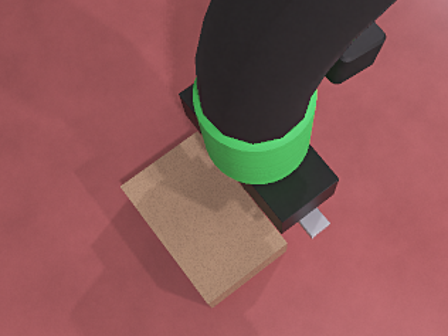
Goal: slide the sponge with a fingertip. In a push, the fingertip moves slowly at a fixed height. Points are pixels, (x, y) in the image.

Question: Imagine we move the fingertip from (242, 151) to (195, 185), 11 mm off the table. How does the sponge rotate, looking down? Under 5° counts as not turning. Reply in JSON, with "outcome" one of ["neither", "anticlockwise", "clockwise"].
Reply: {"outcome": "anticlockwise"}
